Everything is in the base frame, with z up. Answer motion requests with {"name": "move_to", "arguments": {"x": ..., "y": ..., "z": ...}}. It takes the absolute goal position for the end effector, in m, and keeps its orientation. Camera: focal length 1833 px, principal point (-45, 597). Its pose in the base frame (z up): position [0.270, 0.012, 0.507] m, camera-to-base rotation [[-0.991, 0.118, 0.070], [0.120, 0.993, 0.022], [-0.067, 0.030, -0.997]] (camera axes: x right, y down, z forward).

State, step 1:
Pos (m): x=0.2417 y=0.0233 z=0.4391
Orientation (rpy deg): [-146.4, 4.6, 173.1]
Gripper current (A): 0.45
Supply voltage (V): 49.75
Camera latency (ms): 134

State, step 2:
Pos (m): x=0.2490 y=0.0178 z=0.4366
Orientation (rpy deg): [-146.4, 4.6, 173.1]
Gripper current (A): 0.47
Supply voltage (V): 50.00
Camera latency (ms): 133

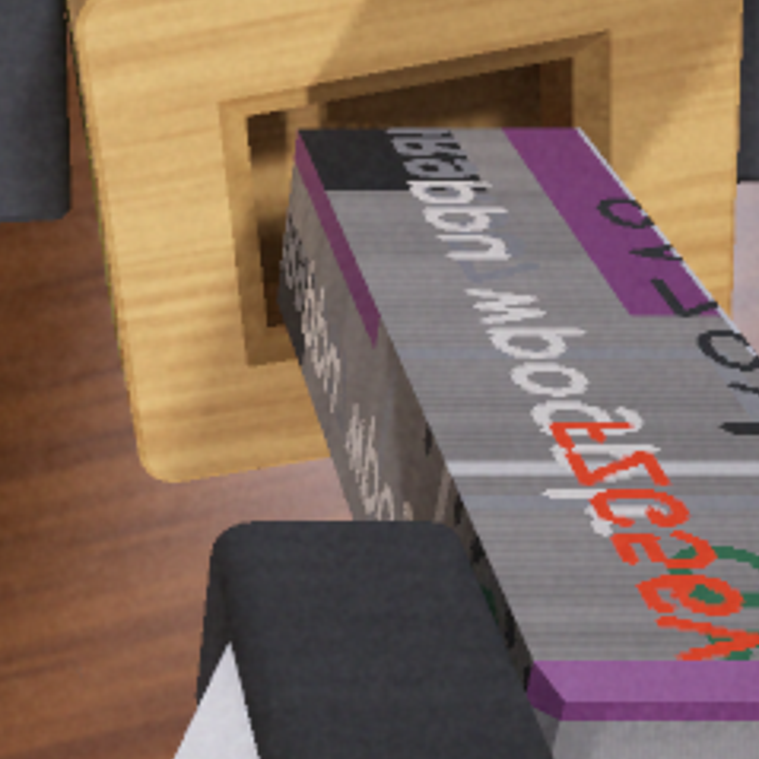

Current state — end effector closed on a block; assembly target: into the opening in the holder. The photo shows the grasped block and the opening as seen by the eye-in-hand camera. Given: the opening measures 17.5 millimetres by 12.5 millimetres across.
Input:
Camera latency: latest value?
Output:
133 ms
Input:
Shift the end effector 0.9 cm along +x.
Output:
{"name": "move_to", "arguments": {"x": 0.2580, "y": 0.0178, "z": 0.4366}}
